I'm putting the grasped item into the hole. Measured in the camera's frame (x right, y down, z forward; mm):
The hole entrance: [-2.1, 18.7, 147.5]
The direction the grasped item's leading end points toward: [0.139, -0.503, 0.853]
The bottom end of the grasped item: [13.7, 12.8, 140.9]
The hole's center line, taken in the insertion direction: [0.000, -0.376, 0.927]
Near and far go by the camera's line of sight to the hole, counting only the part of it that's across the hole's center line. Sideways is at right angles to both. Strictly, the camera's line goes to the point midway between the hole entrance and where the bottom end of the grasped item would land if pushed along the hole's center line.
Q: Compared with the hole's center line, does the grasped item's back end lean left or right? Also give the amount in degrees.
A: 9° left

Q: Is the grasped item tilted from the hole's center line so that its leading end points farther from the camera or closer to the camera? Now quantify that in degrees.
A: 8° closer

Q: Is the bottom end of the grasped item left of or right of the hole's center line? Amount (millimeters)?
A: 16.4 mm right

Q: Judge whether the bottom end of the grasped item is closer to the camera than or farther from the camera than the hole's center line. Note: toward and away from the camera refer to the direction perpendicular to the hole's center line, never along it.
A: Closer
